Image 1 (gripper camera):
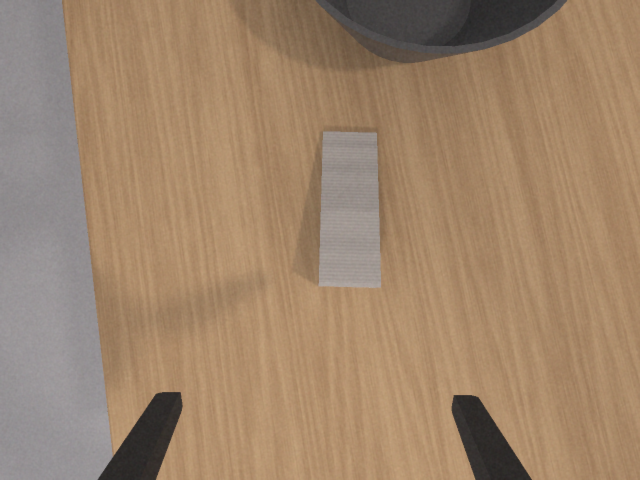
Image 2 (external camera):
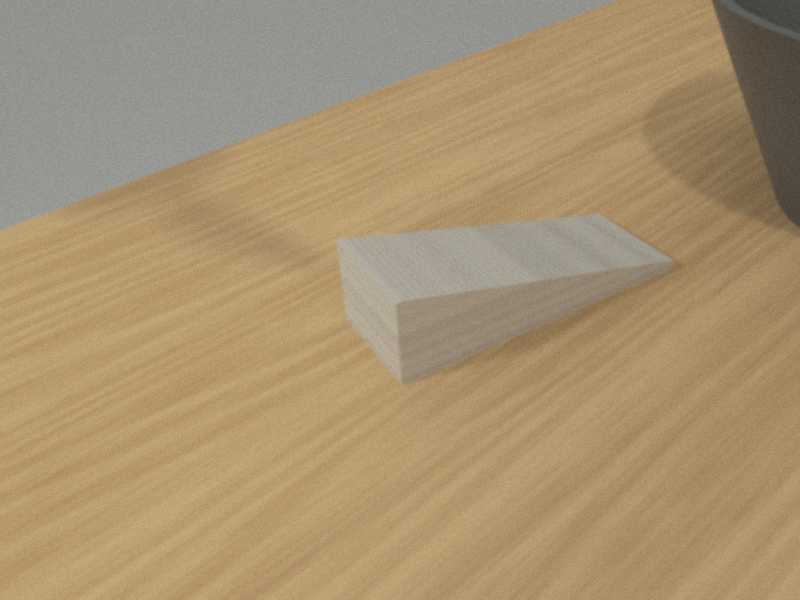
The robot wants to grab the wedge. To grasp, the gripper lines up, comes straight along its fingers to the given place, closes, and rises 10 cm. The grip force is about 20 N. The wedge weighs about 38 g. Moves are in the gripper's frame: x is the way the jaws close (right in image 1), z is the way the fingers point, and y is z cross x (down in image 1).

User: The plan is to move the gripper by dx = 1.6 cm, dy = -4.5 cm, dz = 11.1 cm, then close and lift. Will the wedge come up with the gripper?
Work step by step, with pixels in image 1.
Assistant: Open fingertips: [273, 158] and [431, 160]
Their height above the table: 4.3 cm
Way in: clear.
Between the pads: nothing. They close 4.1 cm short of it.
Answer: No.
